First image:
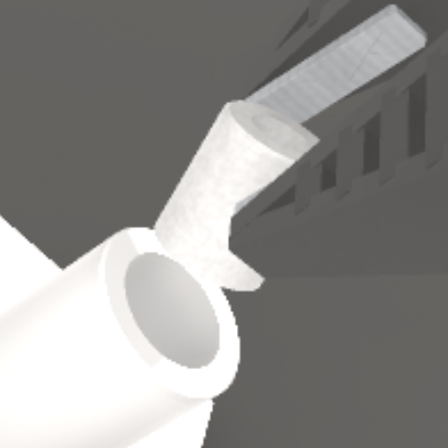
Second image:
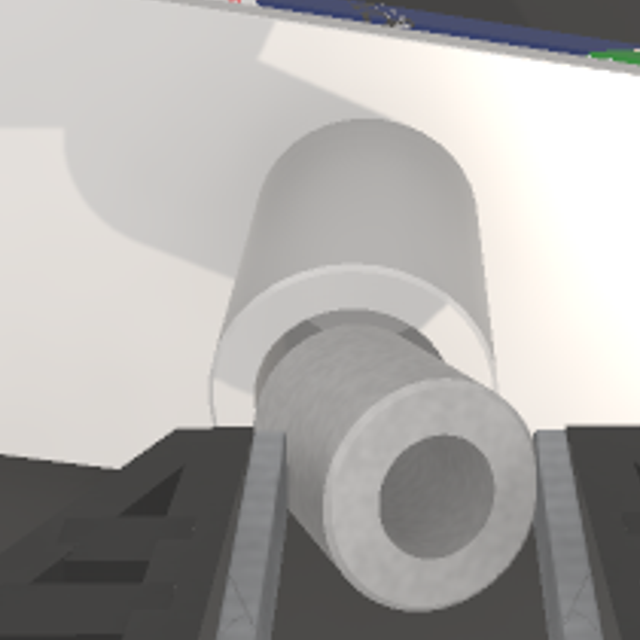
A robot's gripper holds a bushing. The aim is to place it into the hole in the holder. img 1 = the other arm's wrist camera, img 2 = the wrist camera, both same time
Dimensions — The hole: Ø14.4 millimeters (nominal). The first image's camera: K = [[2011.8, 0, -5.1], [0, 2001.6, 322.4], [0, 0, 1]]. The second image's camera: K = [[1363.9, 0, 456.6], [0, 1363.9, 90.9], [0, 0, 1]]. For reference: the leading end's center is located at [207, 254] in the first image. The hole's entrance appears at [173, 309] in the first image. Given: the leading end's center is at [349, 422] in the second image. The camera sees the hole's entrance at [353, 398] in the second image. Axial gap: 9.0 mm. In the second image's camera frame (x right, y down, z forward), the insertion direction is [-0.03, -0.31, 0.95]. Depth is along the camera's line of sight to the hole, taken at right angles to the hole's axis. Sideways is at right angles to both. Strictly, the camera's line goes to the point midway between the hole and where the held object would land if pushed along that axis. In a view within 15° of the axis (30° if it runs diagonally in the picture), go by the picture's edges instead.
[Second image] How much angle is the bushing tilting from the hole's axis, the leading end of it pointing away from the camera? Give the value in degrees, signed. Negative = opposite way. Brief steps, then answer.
Leading end at [349, 422]
10 mm back along its center line: [402, 466]
If it were straight, that would be at [342, 514]
The difference has a component of 41.0 px toward the camera
At about 14.76 px/mm, that's 41.0 / 14.76 = 2.8 mm
Its back end leans asin(2.8 / 10) = 16° that way, so its leading end points away from the camera
Answer: 16
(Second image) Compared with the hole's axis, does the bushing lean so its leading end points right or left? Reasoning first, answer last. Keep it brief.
Leading end at [349, 422]
10 mm back along its center line: [402, 466]
If it were straight, that would be at [342, 514]
The difference has a component of 56.2 px right
At about 17.11 px/mm, that's 56.2 / 17.11 = 3.3 mm
Its back end leans asin(3.3 / 10) = 19° that way, so its leading end points left
Answer: Left
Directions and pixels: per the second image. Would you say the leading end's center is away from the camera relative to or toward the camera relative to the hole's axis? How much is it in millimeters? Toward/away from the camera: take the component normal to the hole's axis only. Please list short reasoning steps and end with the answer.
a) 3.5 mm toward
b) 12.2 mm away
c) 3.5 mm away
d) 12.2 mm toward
The second image: leading end at [349, 422], hole at [353, 398]
The first image: leading end at [207, 254], hole at [173, 309]
Let g be the gap along the axis, d the offset away from the second image's camera, and s the offset to the right in the second image
s ≈ -0.1 mm
In the second image it looks 1.5 mm out along the axis: 0.51 g + 0.86 d = 1.5
In the first image it looks 6.2 mm out along the axis: 0.82 g + 0.29 d + 0.5 s = 6.2
Solving: g = 8.9 mm, d = -3.5 mm
Answer: a
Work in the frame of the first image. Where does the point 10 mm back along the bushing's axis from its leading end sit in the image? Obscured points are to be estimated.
[254, 178]
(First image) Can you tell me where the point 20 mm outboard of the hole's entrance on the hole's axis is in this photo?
[307, 224]
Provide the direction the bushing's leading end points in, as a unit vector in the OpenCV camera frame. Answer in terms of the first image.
[-0.43, 0.78, 0.45]
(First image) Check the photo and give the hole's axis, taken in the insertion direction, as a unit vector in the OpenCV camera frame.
[-0.63, 0.44, 0.64]
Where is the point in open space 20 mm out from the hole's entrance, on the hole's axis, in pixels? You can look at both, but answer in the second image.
[340, 576]
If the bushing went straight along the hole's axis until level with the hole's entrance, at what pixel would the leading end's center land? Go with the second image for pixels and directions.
[355, 355]
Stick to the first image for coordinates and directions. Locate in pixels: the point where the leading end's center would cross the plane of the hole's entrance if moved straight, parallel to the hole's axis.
[150, 292]
